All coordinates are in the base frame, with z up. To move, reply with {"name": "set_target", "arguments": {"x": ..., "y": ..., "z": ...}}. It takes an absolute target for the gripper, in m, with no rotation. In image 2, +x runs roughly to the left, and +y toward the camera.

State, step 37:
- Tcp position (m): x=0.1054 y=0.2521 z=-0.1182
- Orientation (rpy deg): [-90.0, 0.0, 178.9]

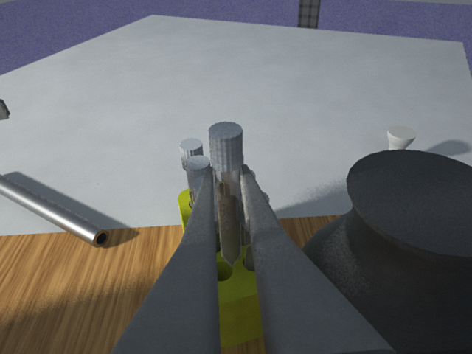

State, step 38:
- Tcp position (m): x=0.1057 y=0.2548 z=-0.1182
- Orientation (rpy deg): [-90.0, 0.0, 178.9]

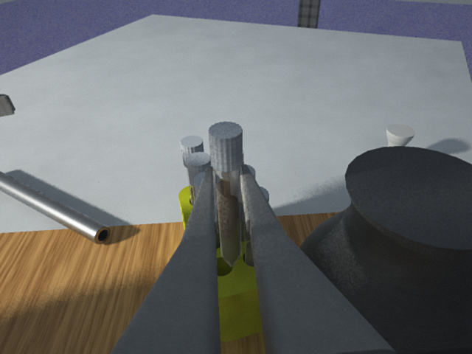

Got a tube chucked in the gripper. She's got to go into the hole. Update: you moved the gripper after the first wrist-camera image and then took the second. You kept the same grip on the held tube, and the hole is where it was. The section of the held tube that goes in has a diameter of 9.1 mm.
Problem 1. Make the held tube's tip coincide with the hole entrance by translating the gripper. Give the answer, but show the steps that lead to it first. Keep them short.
Now at x=0.1057 y=0.2548 z=-0.1182
Move by x=0.0048 y=-0.0013 z=-0.0019
x: 0.1057 + 0.0048 = 0.1105
y: 0.2548 - 0.0013 = 0.2535
z: -0.1182 - 0.0019 = -0.1201
=> {"name": "set_target", "arguments": {"x": 0.1105, "y": 0.2535, "z": -0.1201}}

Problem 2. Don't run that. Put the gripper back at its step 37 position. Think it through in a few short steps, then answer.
Now at x=0.1057 y=0.2548 z=-0.1182
Move by x=-0.0003 y=-0.0027 z=0.0000
x: 0.1057 - 0.0003 = 0.1054
y: 0.2548 - 0.0027 = 0.2521
z: -0.1182 + 0.0000 = -0.1182
=> {"name": "set_target", "arguments": {"x": 0.1054, "y": 0.2521, "z": -0.1182}}

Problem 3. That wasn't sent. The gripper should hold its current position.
{"name": "set_target", "arguments": {"x": 0.1057, "y": 0.2548, "z": -0.1182}}
